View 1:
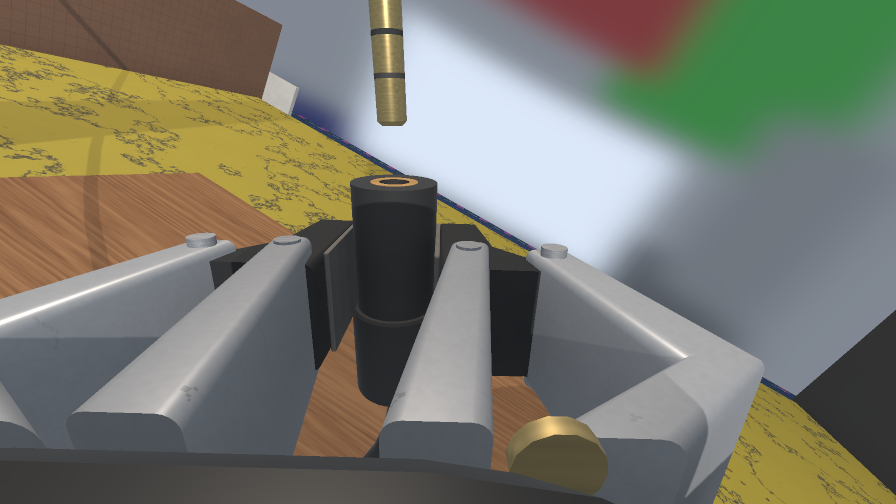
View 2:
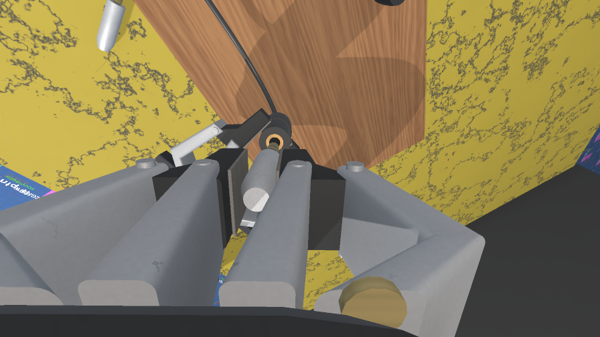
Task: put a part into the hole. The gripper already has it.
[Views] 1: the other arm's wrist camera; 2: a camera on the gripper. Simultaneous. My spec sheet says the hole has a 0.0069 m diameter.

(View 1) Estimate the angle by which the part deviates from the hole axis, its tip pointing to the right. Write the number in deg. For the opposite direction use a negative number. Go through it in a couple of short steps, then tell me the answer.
Tip at (392, 125)
20 mm back along its center line: (385, 16)
If it were straight, that would be at (390, 16)
The difference has a component of 4.5 px to the left
At about 5.19 px/mm, that's 4.5 / 5.19 = 0.9 mm
Its rear end leans asin(0.9 / 20) = 3° that way, so its tip points to the right
So: 3
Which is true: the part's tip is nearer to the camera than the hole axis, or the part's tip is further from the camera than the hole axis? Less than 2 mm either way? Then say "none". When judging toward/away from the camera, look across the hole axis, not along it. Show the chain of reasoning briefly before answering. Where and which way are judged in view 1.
View 1: tip at (392, 125), hole at (394, 181)
View 2: tip at (273, 147), hole at (274, 142)
Let g be the gap along the axis, d the offset away from view 1's camera, and s the offset to the right in view 1
s ≈ -0.2 mm
In view 1 it looks 11.8 mm out along the axis: 0.98 g + 0.18 d = 11.8
In view 2 it looks 2.8 mm out along the axis: 0.25 g - 0.86 d + 0.44 s = 2.8
Solving: g = 12.0 mm, d = 0.1 mm
So: none
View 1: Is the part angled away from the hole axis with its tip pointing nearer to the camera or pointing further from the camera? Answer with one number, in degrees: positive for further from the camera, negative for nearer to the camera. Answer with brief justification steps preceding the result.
Tip at (392, 125)
20 mm back along its center line: (385, 16)
If it were straight, that would be at (390, 16)
The difference has a component of 0.4 px further from the camera
At about 1.19 px/mm, that's 0.4 / 1.19 = 0.3 mm
Its rear end leans asin(0.3 / 20) = 1° that way, so its tip points nearer to the camera
So: -1
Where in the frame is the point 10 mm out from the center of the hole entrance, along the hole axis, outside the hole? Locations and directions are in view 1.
(393, 135)
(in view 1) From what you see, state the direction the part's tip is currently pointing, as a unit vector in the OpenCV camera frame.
[0.01, 0.93, 0.38]
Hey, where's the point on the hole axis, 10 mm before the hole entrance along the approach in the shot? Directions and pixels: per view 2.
(273, 146)
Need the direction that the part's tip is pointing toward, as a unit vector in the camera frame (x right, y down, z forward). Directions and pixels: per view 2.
[-0.01, -0.33, 0.94]
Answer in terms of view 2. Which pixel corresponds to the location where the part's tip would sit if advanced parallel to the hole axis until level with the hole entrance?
(274, 142)
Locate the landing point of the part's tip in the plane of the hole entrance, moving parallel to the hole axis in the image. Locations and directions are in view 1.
(393, 181)
